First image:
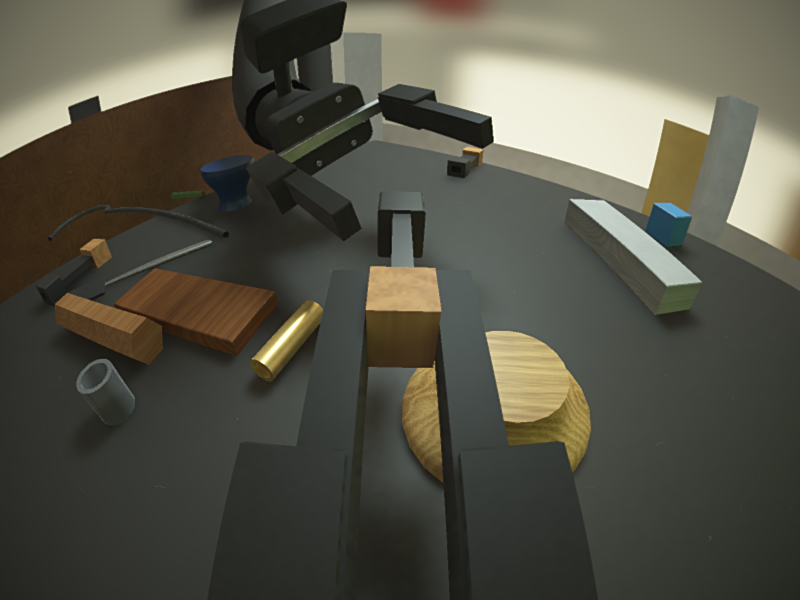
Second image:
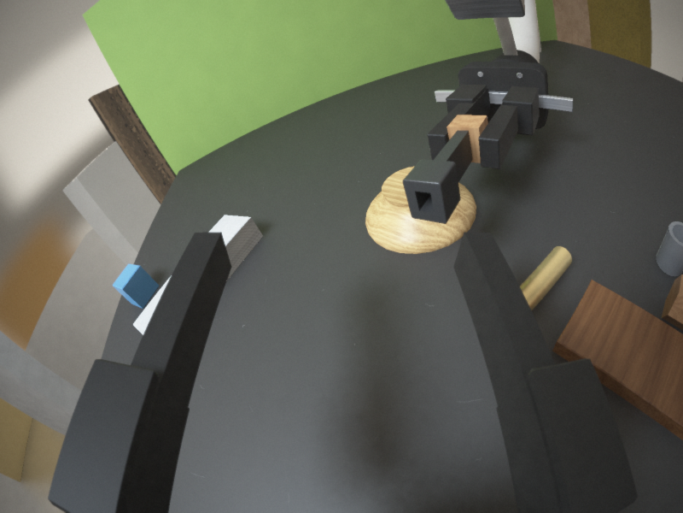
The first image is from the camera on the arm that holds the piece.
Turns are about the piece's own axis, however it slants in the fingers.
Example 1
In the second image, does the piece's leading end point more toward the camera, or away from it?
toward
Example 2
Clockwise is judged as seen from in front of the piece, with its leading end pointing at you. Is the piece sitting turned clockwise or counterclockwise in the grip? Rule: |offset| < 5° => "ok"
ok
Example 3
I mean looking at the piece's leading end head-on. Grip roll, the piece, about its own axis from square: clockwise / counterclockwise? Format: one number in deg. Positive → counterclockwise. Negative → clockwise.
2
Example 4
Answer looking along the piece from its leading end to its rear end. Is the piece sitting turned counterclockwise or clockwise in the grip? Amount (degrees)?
counterclockwise, 2°
